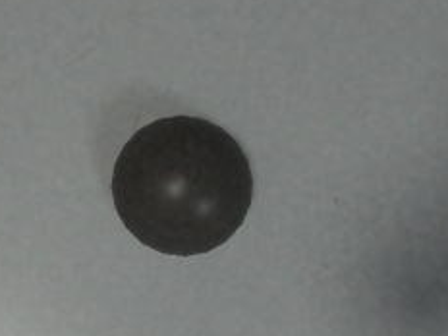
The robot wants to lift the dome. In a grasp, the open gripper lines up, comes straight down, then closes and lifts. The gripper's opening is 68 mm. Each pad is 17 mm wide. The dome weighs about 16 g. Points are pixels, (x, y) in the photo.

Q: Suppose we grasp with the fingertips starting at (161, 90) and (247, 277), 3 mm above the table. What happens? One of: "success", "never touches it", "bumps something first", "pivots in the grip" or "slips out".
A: success
